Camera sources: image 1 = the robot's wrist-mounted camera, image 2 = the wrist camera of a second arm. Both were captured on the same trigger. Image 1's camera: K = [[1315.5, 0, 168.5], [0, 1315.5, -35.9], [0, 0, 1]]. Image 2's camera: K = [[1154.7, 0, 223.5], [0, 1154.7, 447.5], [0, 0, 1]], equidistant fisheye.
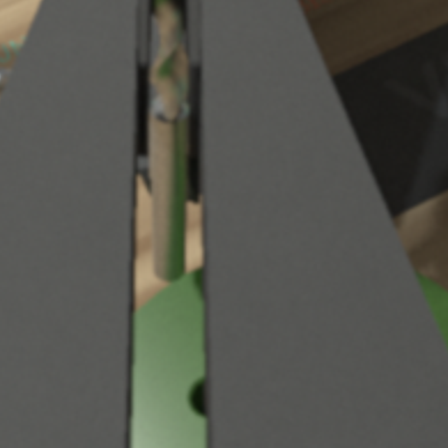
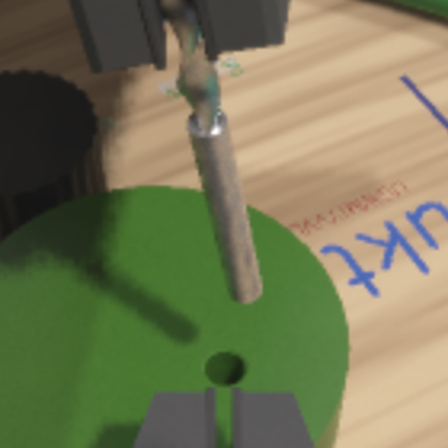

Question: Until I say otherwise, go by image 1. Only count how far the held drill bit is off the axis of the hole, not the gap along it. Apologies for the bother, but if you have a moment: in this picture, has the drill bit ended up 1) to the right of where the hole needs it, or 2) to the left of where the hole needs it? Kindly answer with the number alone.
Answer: 2

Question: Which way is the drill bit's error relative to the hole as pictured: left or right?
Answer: Left

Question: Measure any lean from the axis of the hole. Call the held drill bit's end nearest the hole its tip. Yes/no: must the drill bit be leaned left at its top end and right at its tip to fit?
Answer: yes

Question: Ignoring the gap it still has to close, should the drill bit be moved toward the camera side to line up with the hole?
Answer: Yes

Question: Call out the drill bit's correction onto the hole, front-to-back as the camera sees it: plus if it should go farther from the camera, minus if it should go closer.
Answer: -4.1 mm

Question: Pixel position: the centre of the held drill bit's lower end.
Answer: (169, 269)

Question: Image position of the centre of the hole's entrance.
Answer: (211, 396)

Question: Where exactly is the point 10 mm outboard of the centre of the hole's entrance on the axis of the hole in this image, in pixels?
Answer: (201, 351)

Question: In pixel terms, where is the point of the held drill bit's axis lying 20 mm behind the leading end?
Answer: (169, 155)

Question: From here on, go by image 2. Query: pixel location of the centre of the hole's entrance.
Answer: (224, 367)

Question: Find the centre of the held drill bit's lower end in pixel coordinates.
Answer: (245, 291)

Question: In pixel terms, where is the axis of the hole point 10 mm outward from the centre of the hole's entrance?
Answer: (224, 322)

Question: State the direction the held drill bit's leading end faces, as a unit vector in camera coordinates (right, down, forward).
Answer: [0.15, 0.47, 0.87]

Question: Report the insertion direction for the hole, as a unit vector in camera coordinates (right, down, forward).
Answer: [0.00, 0.48, 0.88]

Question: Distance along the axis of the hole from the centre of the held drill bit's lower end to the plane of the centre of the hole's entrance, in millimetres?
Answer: 21.4 mm

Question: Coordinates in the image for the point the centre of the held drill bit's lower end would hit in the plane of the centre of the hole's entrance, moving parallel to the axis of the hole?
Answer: (243, 391)

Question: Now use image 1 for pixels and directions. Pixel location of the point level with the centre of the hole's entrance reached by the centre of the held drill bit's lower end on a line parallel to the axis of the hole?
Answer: (193, 370)
